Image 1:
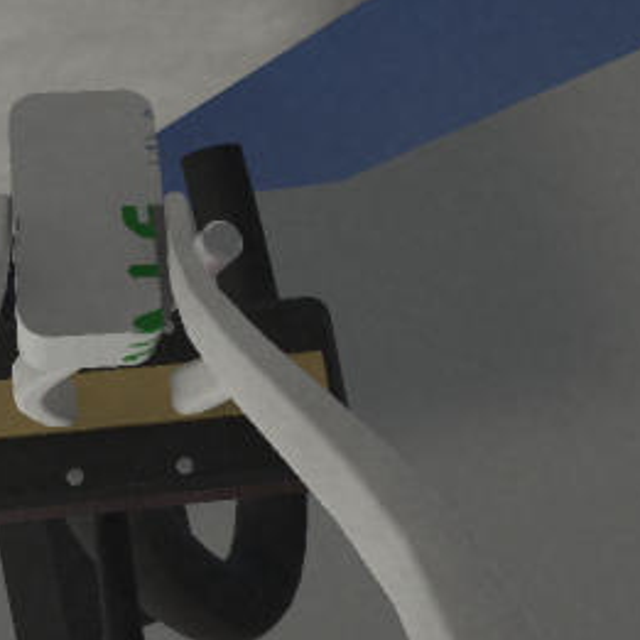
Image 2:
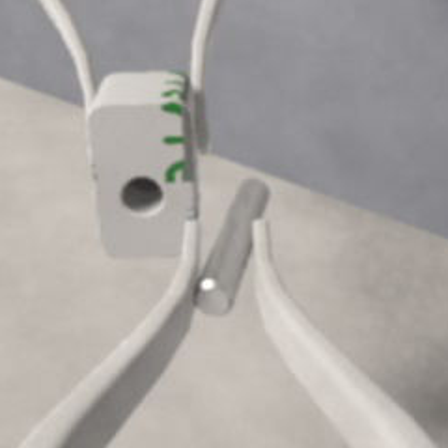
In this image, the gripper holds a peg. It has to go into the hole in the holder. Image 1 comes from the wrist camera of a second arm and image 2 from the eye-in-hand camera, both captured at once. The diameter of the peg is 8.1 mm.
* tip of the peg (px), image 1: (224, 238)
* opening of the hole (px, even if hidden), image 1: (77, 235)
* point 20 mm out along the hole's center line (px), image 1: (73, 268)
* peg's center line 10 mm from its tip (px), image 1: (205, 255)
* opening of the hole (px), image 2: (142, 196)
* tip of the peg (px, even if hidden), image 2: (254, 191)
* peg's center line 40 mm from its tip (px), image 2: (220, 279)
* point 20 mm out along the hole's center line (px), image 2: (134, 236)
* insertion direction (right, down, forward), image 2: [-0.03, -0.39, 0.92]
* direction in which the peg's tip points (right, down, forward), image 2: [0.17, -0.39, 0.90]
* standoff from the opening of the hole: 2.0 mm
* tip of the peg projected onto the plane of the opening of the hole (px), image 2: (253, 187)
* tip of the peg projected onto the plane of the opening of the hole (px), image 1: (226, 235)

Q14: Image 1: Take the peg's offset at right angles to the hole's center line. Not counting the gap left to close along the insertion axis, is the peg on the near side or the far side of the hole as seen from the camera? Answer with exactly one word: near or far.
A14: far

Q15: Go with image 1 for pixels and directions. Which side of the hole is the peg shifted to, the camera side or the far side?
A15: The far side, 9.1 mm.

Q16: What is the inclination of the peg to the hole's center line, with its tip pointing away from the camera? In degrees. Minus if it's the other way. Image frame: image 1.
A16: +4

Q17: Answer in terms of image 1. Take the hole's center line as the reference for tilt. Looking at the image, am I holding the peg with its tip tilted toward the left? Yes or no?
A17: No

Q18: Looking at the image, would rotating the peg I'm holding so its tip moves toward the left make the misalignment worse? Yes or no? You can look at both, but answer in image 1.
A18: No
